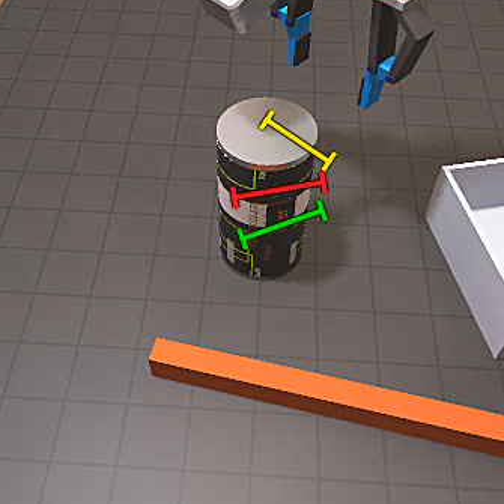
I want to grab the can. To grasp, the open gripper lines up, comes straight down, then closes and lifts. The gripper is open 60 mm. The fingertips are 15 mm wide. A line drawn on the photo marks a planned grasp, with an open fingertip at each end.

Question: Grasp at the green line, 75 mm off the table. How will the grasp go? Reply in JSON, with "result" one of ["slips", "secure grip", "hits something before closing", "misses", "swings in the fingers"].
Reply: {"result": "slips"}
